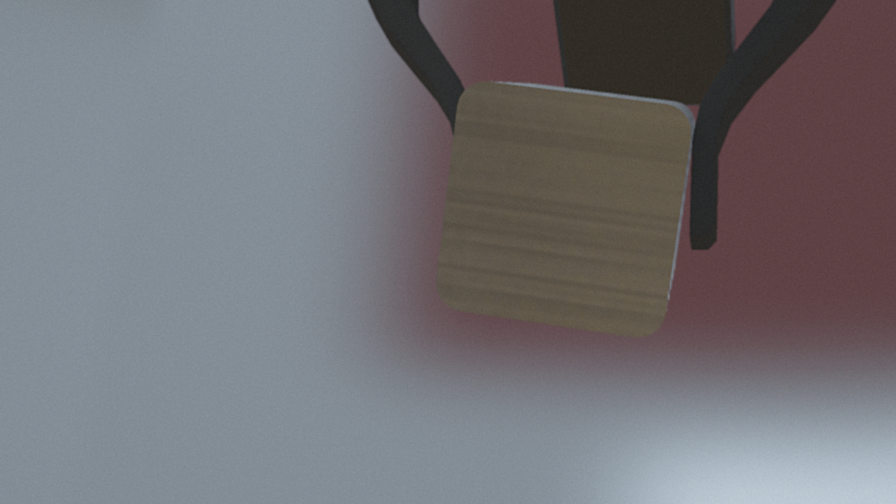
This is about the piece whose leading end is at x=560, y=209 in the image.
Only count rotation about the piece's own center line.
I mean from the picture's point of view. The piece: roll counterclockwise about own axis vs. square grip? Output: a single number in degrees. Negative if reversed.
-9
